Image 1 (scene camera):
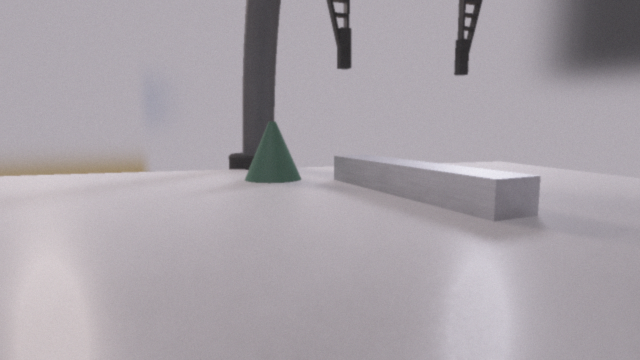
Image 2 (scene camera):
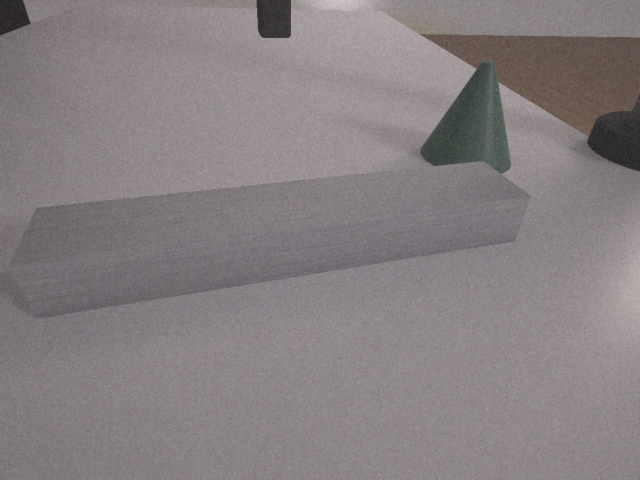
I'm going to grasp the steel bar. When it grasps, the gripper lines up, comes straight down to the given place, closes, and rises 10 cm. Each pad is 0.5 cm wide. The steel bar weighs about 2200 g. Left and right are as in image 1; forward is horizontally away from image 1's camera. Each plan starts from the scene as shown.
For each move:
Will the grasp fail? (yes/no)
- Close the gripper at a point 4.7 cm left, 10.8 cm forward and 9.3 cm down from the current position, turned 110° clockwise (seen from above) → yes
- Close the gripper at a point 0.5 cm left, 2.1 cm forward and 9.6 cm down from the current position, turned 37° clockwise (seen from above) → yes
